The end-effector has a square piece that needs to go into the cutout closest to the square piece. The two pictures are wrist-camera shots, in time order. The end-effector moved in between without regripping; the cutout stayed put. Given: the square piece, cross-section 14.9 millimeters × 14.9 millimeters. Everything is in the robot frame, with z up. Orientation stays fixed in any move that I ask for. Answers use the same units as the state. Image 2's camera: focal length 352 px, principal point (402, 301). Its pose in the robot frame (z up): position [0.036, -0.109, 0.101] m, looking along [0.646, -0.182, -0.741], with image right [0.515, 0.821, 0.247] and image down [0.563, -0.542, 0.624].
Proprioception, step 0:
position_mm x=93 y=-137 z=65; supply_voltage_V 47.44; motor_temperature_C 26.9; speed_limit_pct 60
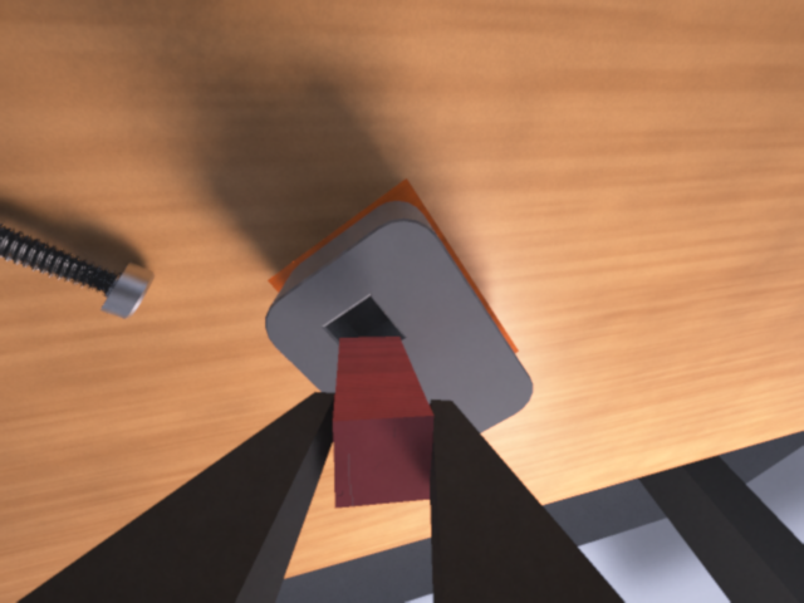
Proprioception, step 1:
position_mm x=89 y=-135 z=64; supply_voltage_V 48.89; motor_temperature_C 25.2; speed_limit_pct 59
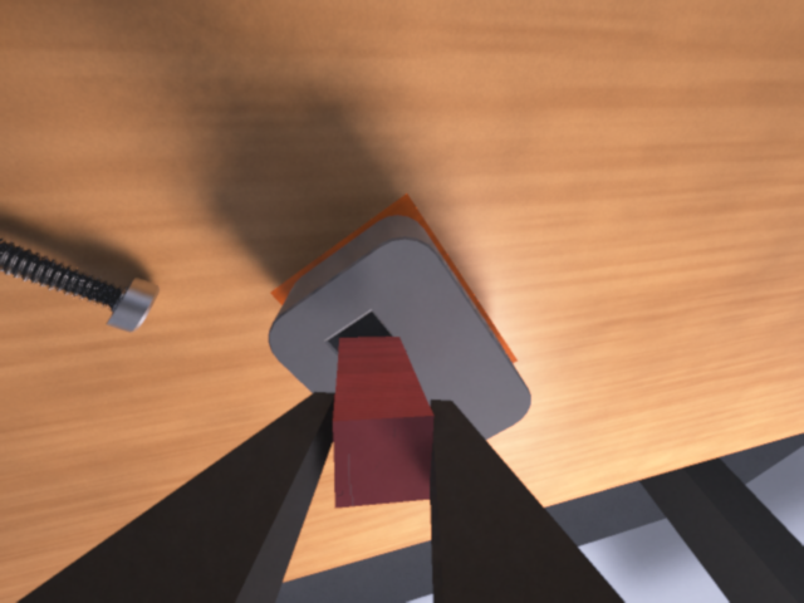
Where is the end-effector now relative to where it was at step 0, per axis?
x=-4 y=2 z=-1
